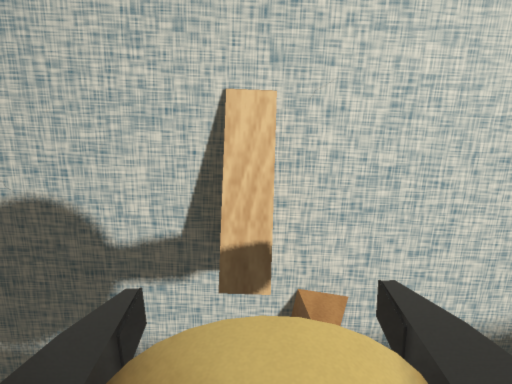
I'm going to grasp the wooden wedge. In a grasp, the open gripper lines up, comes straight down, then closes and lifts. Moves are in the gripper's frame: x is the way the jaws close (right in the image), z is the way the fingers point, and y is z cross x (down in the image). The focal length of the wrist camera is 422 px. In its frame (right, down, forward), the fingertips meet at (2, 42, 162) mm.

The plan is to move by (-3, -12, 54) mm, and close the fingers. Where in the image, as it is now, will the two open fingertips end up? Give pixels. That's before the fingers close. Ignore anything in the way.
(162, 223) and (341, 218)

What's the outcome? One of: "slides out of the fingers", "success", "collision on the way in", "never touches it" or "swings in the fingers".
never touches it
